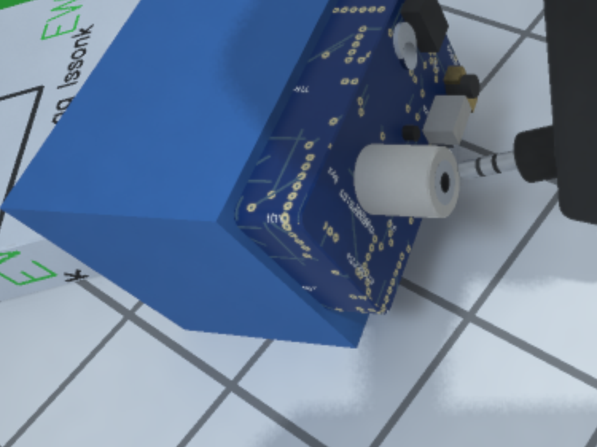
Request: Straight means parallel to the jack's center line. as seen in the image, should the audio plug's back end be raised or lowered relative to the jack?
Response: it should be lowered.
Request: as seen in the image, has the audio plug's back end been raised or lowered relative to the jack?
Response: it's been raised.
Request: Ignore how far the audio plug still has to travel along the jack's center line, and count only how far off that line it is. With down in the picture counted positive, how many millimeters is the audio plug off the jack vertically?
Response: -2.2 mm
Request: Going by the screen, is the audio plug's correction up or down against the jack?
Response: The correction is down on the screen.
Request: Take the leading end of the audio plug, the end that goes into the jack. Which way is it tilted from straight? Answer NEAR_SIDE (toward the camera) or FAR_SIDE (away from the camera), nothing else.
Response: FAR_SIDE
